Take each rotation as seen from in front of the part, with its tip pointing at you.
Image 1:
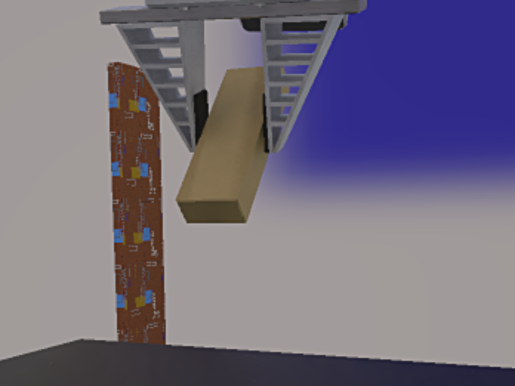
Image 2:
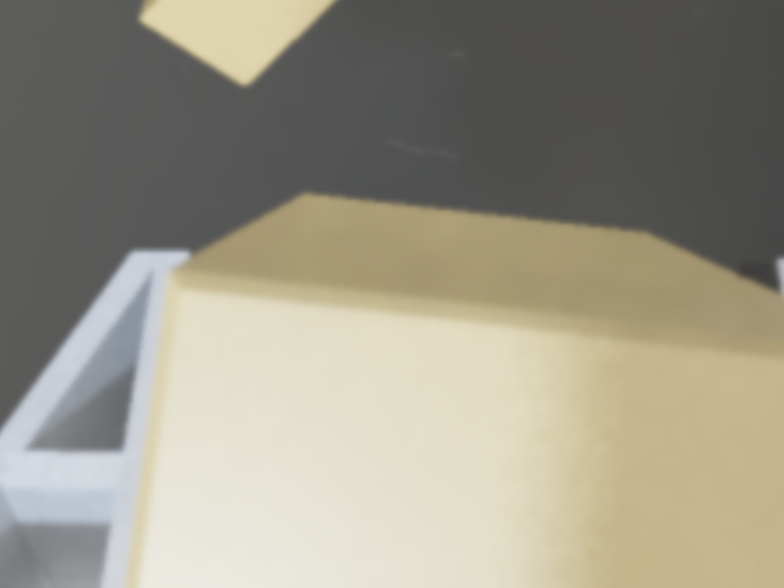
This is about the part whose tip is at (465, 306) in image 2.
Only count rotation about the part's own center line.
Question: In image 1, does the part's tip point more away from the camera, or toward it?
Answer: Toward
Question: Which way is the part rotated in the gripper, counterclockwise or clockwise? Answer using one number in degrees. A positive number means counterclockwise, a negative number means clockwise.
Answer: +6
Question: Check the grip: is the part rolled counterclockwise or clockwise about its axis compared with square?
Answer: Counterclockwise
